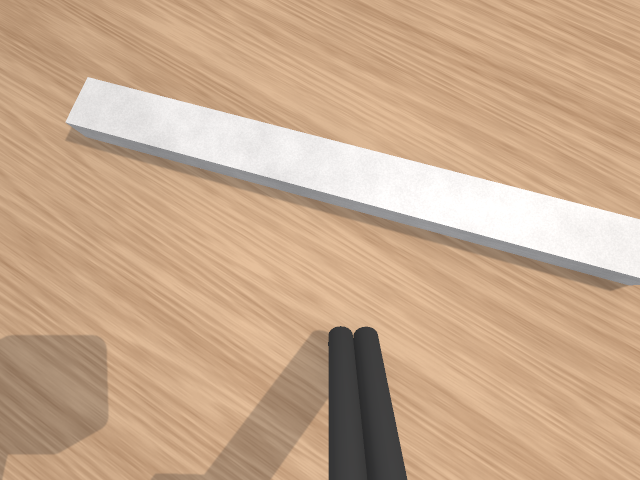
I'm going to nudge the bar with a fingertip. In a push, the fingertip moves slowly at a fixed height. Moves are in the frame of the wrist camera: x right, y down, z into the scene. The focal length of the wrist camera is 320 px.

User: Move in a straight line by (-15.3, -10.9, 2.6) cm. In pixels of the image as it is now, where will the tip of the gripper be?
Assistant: (41, 104)

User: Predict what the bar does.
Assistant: It slides along with almost no turn.
